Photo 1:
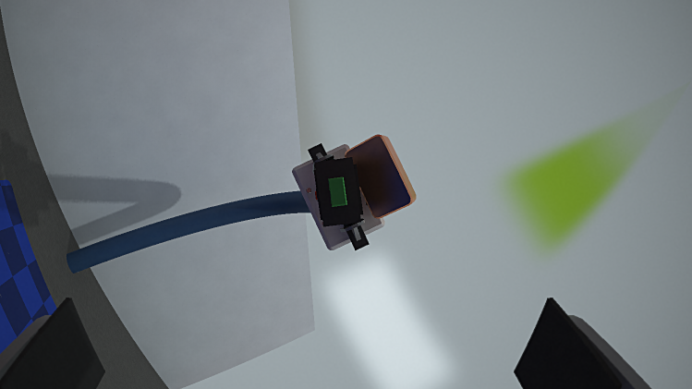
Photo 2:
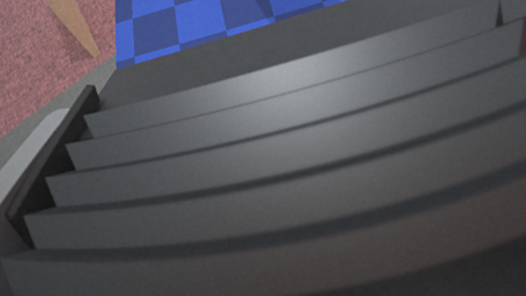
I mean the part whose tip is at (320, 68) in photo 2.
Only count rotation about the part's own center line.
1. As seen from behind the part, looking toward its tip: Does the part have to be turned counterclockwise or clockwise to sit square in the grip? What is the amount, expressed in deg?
18° clockwise
